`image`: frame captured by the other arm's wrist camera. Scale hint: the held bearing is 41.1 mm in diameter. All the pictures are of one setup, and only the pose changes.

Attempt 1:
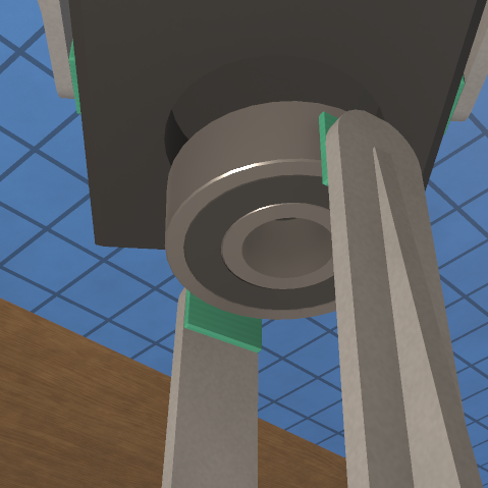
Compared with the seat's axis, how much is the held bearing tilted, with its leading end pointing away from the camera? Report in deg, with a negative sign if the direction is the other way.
0

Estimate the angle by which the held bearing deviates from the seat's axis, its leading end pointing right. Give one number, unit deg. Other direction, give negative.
-3
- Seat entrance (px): [275, 145]
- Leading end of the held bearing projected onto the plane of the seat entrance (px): [282, 137]
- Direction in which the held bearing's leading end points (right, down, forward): [-0.03, -0.76, 0.65]

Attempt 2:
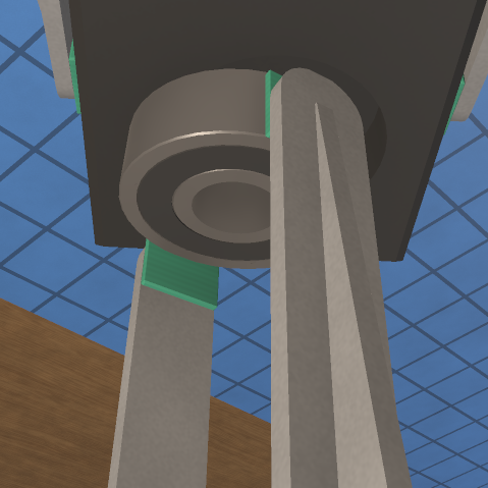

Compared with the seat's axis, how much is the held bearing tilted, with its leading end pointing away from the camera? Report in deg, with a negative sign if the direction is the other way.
-8

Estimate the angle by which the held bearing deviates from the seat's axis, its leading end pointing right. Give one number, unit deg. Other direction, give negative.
3
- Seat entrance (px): [275, 145]
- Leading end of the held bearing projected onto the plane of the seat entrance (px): [241, 131]
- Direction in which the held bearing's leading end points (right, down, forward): [0.06, -0.84, 0.54]

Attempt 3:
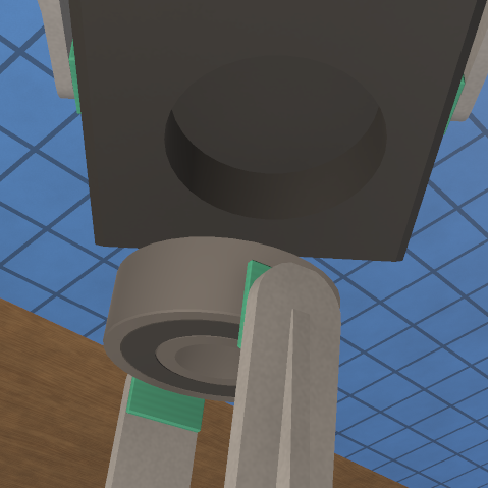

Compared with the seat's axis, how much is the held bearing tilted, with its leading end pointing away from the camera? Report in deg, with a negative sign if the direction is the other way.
-10

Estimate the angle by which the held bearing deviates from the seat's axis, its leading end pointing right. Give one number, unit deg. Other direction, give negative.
5
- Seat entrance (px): [275, 145]
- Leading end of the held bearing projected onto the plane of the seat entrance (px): [231, 196]
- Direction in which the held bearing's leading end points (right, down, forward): [0.11, -0.86, 0.49]
